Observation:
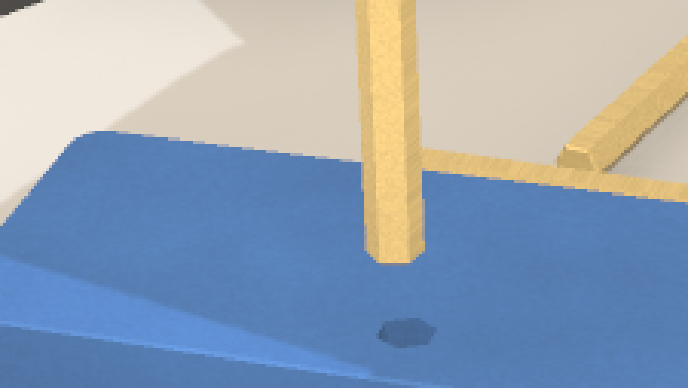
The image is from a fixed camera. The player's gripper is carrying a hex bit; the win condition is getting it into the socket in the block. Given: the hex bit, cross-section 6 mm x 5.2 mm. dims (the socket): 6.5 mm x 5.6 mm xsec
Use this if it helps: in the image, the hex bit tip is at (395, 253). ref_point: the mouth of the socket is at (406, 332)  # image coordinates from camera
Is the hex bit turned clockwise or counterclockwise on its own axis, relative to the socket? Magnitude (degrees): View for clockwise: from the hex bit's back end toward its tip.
14.1 degrees clockwise
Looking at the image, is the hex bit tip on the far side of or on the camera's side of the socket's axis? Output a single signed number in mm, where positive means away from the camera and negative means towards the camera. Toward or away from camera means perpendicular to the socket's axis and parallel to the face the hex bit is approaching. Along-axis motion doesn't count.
+0.9
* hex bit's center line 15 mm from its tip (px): (390, 124)
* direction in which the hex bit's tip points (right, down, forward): [0.09, 0.89, 0.44]
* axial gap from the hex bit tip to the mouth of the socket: 9.0 mm
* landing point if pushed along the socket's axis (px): (398, 328)
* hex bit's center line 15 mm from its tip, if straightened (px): (390, 124)
